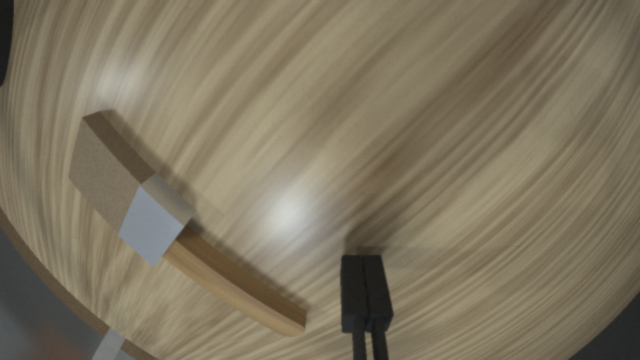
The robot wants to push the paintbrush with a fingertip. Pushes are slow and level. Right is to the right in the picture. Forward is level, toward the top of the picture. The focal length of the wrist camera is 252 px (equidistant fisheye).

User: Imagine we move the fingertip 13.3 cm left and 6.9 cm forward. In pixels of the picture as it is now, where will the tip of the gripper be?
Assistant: [82, 125]

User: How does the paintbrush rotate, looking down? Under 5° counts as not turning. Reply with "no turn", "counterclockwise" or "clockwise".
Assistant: counterclockwise
